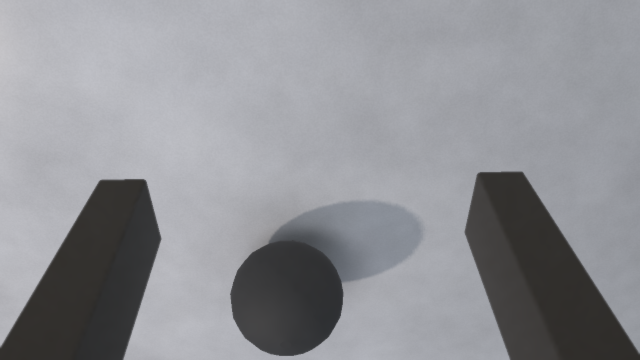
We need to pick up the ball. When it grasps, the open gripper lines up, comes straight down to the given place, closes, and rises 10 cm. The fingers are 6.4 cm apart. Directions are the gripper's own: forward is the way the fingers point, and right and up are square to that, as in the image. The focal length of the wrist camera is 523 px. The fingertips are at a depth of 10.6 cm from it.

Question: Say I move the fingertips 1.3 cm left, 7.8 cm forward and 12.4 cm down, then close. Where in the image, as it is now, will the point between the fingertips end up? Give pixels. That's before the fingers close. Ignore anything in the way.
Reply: (286, 305)

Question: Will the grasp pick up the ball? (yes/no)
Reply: yes

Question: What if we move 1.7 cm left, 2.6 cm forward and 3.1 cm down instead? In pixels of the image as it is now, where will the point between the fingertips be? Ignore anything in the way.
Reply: (250, 233)

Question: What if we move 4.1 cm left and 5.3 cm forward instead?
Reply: (165, 90)
